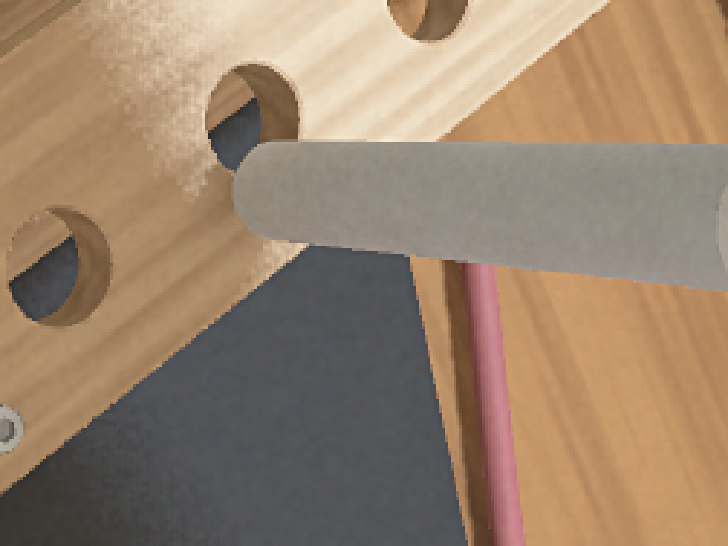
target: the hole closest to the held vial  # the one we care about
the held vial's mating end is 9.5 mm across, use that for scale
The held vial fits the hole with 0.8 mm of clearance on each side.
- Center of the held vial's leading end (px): (270, 189)

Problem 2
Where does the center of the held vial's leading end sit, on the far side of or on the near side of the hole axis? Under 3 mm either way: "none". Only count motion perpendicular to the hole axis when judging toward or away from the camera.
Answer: none

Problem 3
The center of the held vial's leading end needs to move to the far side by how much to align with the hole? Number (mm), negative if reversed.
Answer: 1.1
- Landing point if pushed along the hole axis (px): (247, 189)
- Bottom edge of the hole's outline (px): (256, 177)

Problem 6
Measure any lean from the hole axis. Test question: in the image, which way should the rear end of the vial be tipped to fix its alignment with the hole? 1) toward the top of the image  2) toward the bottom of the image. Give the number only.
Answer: 1

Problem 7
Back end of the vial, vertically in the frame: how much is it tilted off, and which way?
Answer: 2°, down
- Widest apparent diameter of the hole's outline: 114 px
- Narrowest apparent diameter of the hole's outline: 93 px
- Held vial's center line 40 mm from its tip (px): (618, 211)
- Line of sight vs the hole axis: 37°

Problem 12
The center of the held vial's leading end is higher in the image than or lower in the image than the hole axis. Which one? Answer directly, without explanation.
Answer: Lower

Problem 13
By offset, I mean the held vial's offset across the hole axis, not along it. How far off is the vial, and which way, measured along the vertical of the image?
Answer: 6.6 mm toward the bottom
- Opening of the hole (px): (255, 120)
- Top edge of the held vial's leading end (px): (270, 144)
